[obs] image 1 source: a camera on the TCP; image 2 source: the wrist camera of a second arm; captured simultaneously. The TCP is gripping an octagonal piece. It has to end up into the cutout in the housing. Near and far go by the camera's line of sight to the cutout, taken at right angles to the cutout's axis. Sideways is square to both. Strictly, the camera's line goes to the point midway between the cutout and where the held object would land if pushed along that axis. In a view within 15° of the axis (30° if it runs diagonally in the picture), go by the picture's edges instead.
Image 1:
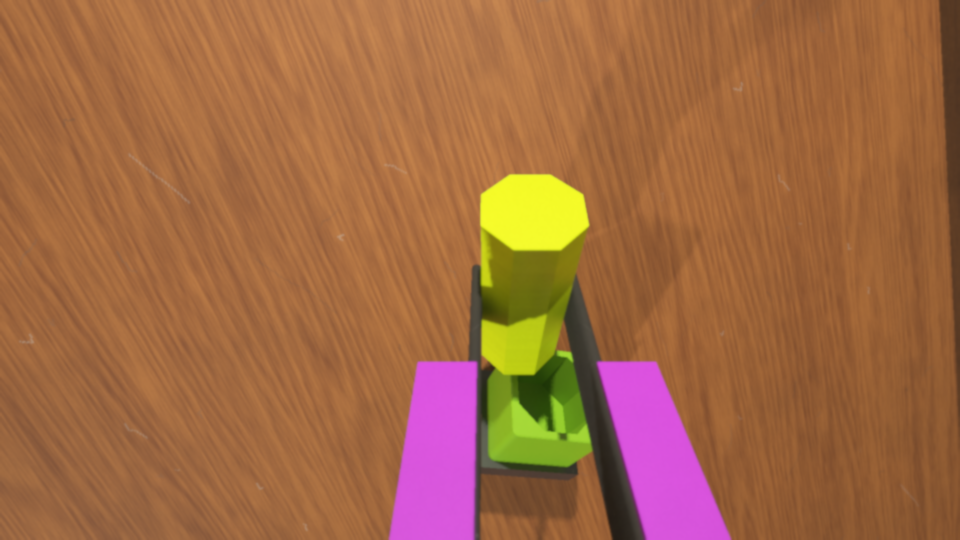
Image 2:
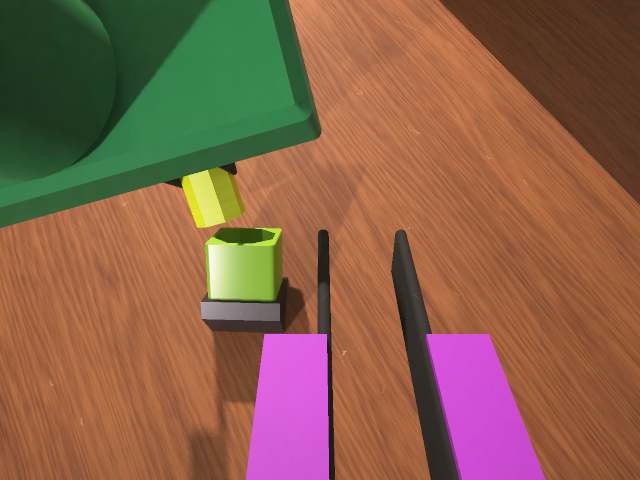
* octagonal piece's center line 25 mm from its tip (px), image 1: (522, 302)

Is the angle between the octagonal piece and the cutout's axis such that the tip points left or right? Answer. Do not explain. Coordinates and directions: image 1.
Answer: right
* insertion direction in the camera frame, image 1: [-0.28, 0.59, 0.75]
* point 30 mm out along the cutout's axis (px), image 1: (596, 351)
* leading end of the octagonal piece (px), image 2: (221, 218)
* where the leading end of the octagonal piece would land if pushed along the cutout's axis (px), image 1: (512, 348)

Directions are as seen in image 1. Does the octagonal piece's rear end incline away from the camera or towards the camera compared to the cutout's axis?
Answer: towards

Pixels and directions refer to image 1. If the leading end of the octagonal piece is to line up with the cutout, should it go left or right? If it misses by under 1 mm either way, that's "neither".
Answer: right
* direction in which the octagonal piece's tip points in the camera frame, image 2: [0.27, 0.93, 0.26]
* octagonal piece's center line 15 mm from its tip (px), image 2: (212, 192)
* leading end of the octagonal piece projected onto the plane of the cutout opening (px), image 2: (222, 228)
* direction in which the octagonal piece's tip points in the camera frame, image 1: [0.00, 0.60, 0.80]
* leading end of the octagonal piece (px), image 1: (517, 341)
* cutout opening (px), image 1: (556, 391)
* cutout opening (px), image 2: (245, 235)
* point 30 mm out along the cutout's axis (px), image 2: (244, 176)

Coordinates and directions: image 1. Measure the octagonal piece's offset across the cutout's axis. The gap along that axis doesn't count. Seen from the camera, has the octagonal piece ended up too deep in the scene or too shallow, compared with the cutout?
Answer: Too deep
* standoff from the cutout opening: 5 mm
